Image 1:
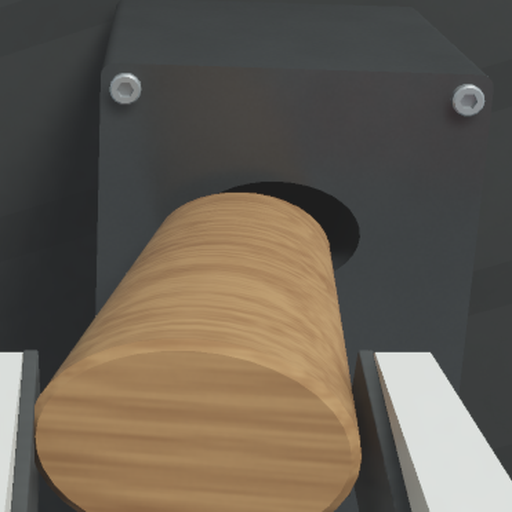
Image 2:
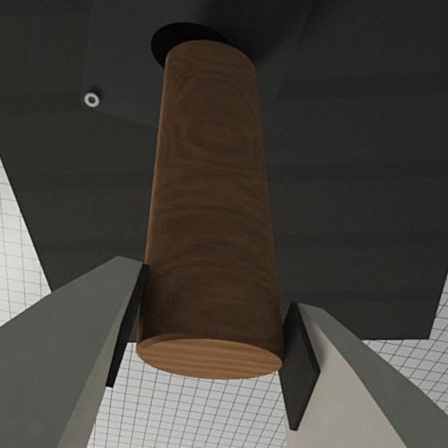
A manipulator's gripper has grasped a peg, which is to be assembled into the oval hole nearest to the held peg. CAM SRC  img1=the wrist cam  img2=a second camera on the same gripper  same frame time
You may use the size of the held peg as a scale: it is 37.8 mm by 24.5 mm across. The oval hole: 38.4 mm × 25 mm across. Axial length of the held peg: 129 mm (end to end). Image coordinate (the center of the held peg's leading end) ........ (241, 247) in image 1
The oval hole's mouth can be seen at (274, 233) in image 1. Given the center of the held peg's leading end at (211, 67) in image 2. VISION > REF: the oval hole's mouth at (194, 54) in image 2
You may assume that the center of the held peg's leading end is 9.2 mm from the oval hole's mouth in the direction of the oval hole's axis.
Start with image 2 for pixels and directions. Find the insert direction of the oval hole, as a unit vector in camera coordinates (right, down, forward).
[0.05, -0.60, 0.80]
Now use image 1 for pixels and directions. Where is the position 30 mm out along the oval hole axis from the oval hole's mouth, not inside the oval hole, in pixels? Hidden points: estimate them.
(287, 288)
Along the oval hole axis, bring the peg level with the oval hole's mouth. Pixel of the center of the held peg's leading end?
(239, 232)
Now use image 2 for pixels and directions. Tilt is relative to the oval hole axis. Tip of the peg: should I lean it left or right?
Right.
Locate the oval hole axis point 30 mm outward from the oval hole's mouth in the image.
(188, 79)
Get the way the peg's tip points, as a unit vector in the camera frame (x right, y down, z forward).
[-0.01, -0.76, 0.64]
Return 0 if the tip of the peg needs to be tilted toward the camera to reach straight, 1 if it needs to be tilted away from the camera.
1
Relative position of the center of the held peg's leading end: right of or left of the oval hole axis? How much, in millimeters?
Right, 7.9 mm
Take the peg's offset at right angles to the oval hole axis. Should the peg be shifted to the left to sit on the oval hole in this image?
Yes
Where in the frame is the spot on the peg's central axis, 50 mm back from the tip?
(211, 147)
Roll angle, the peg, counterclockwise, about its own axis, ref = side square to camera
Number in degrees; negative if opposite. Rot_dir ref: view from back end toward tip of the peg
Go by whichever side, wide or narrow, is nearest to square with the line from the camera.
-14
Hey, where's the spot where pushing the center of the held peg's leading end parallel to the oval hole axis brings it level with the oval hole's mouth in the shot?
(212, 60)
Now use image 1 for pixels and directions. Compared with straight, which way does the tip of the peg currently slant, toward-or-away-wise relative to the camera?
Away from the camera
